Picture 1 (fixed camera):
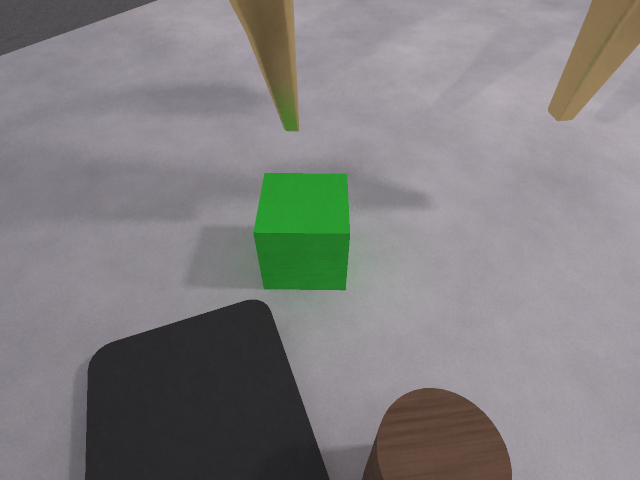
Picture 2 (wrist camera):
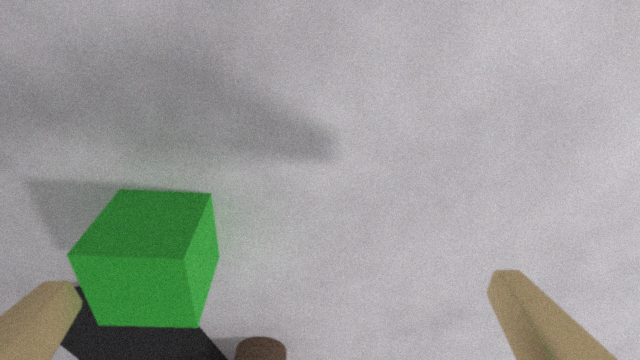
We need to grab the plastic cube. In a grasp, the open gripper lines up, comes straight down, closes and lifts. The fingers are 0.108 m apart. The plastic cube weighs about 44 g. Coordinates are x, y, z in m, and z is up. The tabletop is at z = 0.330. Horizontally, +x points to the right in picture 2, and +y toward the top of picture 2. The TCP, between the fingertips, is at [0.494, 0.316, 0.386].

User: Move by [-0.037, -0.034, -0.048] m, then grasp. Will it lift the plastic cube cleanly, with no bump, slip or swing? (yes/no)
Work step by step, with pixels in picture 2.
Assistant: Open fingertips: [81, 254] and [334, 248]
Their height above the table: 0.008 m
Way in: clear.
The fingers overlap it by 0.029 m from their tips.
Width at the pads: 0.036 m
Once gripped, the pads press on it head-on.
Weight: about 44 g
Center of mass: [157, 256], 0.008 m horizontally from the middle of where it's gripped
The pads can hold that.
Answer: yes
